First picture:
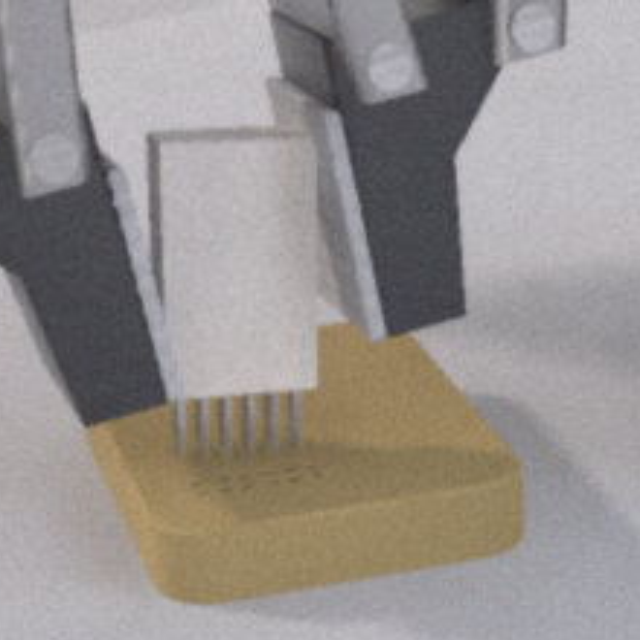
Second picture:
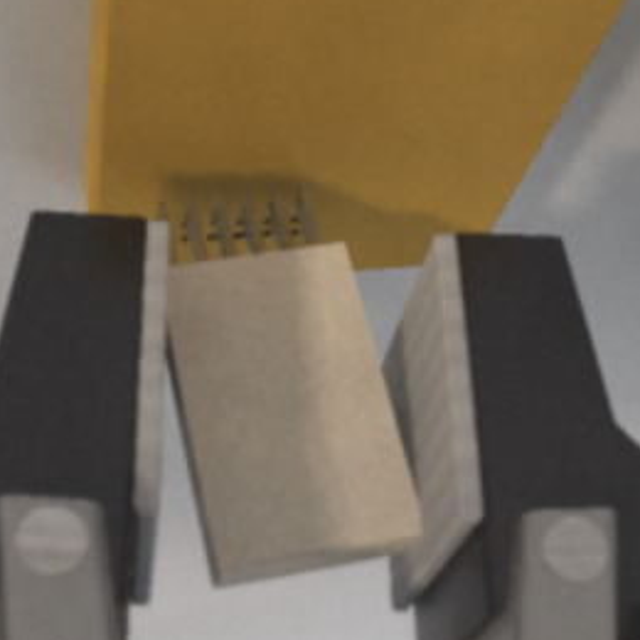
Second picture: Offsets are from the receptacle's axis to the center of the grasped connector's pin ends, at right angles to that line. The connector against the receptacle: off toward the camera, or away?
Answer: toward the camera

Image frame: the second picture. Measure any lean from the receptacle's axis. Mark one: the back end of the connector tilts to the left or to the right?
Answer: right

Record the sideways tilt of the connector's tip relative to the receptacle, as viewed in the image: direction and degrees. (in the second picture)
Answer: Left, 5°
